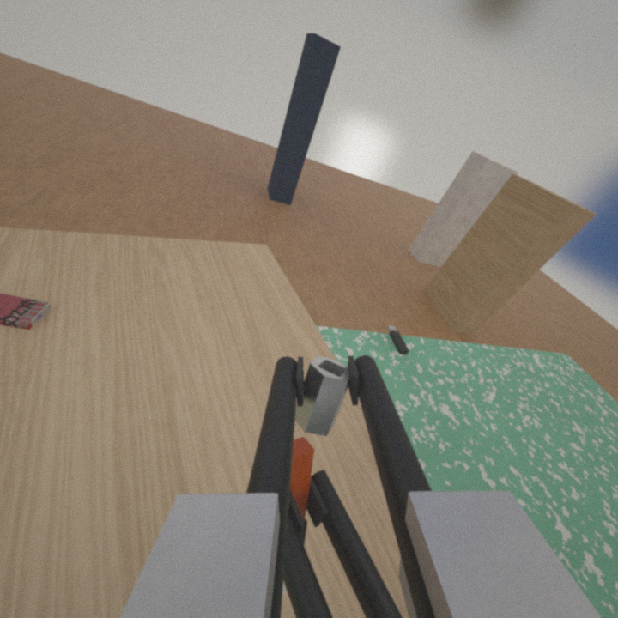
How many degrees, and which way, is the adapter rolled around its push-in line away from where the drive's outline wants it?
33° counterclockwise.
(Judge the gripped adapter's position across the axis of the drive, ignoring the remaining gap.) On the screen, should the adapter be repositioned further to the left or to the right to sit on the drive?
It should be repositioned further to the left.
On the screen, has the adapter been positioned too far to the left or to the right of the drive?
It has been positioned too far to the right.
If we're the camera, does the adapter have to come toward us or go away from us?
toward us
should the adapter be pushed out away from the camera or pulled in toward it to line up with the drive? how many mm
pulled in toward the camera, 2.0 mm
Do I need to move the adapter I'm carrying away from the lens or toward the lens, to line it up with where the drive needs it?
I need to move it toward the lens.
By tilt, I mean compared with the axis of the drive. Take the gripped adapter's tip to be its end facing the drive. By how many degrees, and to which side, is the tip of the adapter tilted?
10° to the left
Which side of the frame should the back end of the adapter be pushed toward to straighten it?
Left
